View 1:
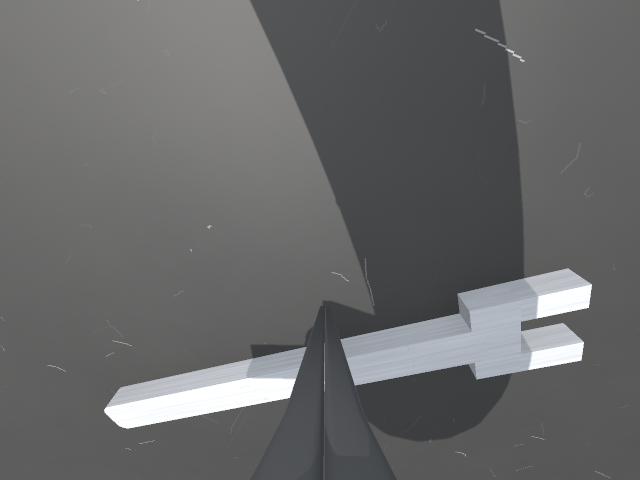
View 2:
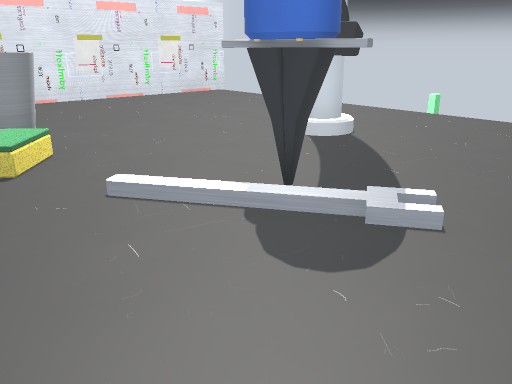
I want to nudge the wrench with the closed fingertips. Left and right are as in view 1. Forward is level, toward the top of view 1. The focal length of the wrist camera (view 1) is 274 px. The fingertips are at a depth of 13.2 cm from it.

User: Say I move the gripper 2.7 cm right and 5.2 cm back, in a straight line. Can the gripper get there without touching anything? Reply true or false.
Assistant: false

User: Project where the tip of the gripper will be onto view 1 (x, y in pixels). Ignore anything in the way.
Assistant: [372, 383]

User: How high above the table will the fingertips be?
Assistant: 0.5 cm
